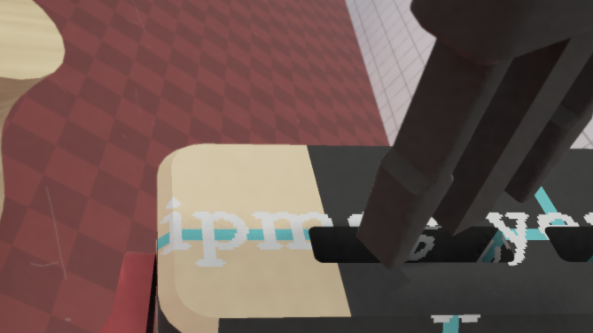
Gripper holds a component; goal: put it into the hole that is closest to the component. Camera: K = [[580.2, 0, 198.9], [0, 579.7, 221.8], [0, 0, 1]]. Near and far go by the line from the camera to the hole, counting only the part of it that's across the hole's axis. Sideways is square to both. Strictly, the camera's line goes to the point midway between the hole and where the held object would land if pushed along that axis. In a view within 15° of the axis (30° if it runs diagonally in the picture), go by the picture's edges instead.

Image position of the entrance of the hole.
(411, 244)
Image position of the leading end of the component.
(448, 214)
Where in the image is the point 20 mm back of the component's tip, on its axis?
(546, 43)
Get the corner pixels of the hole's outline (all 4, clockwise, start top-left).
(306, 226), (499, 226), (517, 262), (315, 263)
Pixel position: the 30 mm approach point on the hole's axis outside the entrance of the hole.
(533, 10)
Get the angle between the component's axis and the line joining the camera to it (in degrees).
49°
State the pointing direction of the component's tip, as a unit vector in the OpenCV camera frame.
[-0.06, 0.66, 0.75]
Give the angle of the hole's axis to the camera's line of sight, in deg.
45°
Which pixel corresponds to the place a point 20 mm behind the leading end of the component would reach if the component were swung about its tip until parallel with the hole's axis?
(546, 43)
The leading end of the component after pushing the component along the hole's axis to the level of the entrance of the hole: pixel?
(417, 268)
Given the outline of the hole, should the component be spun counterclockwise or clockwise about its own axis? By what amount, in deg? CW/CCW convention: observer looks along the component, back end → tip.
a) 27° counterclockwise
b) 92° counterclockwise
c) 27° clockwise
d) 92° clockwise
c
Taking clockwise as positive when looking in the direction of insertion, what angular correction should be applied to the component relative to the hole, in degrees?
27°
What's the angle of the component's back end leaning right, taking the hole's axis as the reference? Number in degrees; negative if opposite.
0
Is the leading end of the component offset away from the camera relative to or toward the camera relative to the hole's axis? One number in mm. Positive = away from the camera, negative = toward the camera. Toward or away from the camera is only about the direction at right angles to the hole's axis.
-3.1
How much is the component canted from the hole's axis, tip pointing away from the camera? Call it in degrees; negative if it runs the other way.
0
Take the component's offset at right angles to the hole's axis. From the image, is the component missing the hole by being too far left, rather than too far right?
No
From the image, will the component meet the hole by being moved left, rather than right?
Yes
